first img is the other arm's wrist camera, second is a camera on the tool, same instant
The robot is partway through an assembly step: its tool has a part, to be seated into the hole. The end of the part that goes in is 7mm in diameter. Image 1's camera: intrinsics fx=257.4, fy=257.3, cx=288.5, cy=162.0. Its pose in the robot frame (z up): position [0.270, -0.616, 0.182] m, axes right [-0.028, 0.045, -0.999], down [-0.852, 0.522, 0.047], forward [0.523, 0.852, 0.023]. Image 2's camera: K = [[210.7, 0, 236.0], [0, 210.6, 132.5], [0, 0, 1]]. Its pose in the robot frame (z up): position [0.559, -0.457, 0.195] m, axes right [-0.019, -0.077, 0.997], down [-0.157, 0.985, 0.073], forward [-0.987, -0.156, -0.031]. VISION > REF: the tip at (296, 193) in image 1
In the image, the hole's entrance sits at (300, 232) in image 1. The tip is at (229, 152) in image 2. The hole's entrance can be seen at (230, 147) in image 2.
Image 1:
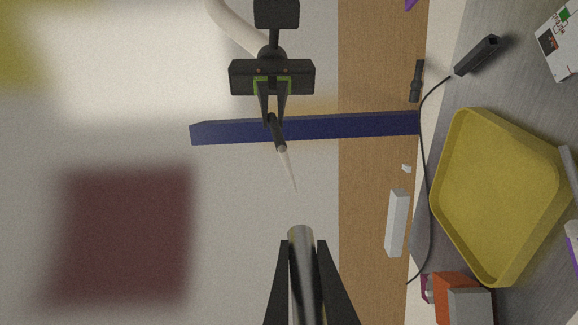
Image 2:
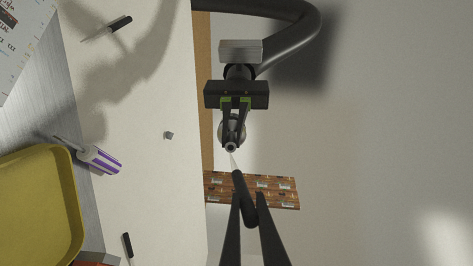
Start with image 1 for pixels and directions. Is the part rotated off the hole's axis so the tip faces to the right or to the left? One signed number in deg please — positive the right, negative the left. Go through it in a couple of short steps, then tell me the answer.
Tip at (296, 193)
50 mm back along its center line: (282, 150)
If it were straight, that would be at (291, 150)
The difference has a component of 8.9 px to the left
At about 1.29 px/mm, that's 8.9 / 1.29 = 6.9 mm
Its back end leans asin(6.9 / 50) = 8° that way, so its tip points to the right
Answer: 8
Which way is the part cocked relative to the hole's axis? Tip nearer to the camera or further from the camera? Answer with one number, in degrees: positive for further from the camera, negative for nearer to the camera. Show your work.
Tip at (296, 193)
50 mm back along its center line: (282, 150)
If it were straight, that would be at (291, 150)
The difference has a component of 1.3 px nearer to the camera
At about 1.1 px/mm, that's 1.3 / 1.1 = 1.2 mm
Its back end leans asin(1.2 / 50) = 1° that way, so its tip points further from the camera
Answer: 1
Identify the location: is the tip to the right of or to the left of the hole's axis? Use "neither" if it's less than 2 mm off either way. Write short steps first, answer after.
Tip at (296, 193), hole at (300, 232)
Gap along the axis ≈ 26.7 mm
Pushed straight in, it lands at (300, 227)
Its miss has a component of 1.5 px to the right
Scale that way ≈ 1.87 px/mm
Offset = 1.5 / 1.87 = 0.8 mm
Answer: neither
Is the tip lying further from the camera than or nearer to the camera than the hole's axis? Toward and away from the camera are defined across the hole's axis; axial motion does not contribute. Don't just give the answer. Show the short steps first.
Image 1: tip at (296, 193), hole at (300, 232)
Image 2: tip at (229, 152), hole at (230, 147)
Let g be the gap along the axis, d the offset away from image 1's camera, and s the offset to the right in image 1
s ≈ 0.8 mm
In image 1 it looks 23.1 mm out along the axis: 0.77 g - 0.64 d = 23.1
In image 2 it looks 4.8 mm out along the axis: 0.32 g + 0.95 d - 0.03 s = 4.8
Solving: g = 26.7 mm, d = -3.9 mm
Answer: Nearer
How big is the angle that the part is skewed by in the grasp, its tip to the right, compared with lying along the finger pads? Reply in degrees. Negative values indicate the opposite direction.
8
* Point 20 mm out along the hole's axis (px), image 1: (296, 206)
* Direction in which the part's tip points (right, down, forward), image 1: [0.19, 0.56, -0.80]
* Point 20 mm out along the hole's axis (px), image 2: (230, 153)
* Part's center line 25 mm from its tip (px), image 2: (232, 160)
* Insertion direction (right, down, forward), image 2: [0.00, -0.25, 0.97]
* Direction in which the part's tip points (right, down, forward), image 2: [-0.14, -0.25, 0.96]
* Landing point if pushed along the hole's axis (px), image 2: (230, 144)
